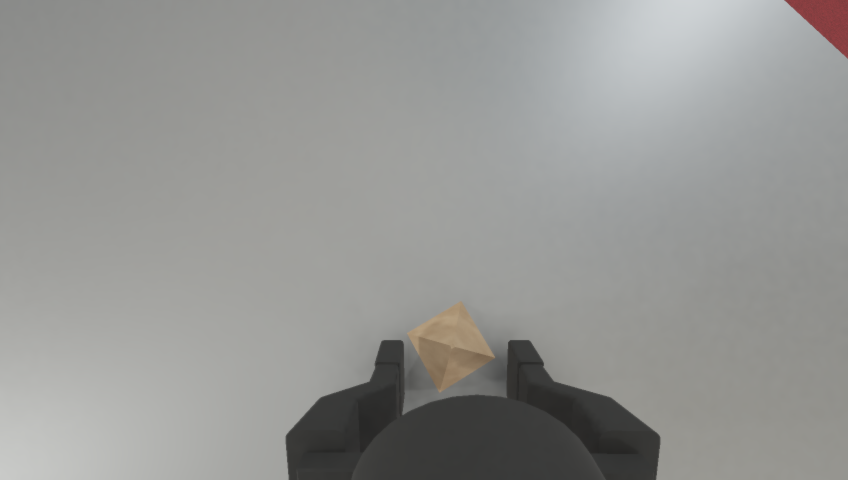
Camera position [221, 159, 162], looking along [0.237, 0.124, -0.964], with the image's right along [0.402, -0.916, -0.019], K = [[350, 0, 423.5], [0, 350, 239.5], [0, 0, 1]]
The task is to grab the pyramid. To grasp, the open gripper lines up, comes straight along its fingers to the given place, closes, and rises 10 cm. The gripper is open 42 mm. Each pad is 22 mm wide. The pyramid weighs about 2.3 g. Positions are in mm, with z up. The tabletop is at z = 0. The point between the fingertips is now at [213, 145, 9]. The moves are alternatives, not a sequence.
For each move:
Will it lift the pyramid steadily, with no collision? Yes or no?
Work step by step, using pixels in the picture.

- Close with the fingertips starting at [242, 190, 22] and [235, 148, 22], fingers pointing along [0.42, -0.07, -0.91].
Open fingertips: [383, 255] and [470, 312]
Their height above the table: 22 mm
Way in: clear.
Between the pads: nothing. They close 10 mm short of it.
Answer: No

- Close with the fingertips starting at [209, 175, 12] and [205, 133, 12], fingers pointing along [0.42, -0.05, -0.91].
Open fingertips: [384, 346] and [476, 402]
Their height above the table: 12 mm
Way in: clear.
Between the pads: nothing. They close 5 mm short of it.
Answer: No
